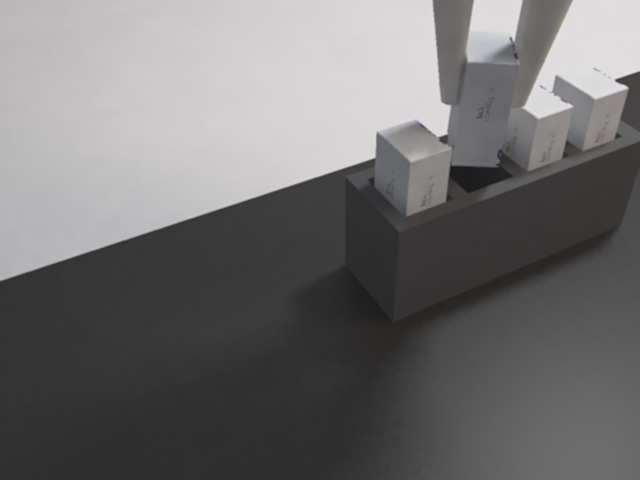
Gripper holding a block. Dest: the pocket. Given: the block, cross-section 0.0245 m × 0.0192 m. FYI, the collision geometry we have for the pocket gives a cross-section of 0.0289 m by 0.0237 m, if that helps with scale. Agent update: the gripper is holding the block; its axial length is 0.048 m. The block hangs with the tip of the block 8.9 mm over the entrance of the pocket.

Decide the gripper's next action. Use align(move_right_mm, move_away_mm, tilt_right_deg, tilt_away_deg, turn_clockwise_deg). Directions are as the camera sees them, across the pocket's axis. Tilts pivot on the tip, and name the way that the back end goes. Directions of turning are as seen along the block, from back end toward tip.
align(0.4, -0.5, -2, 2, -31)
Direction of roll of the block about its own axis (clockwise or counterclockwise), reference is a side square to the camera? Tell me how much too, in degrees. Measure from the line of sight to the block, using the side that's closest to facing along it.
counterclockwise, 11 degrees
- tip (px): [471, 149]
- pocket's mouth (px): [470, 167]
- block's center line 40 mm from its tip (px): [486, 64]
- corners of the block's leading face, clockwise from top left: [446, 131], [491, 133], [498, 167], [451, 165]
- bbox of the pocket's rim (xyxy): [428, 143, 513, 193]
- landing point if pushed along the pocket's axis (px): [469, 166]
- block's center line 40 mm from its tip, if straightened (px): [483, 62]
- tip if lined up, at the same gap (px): [472, 150]
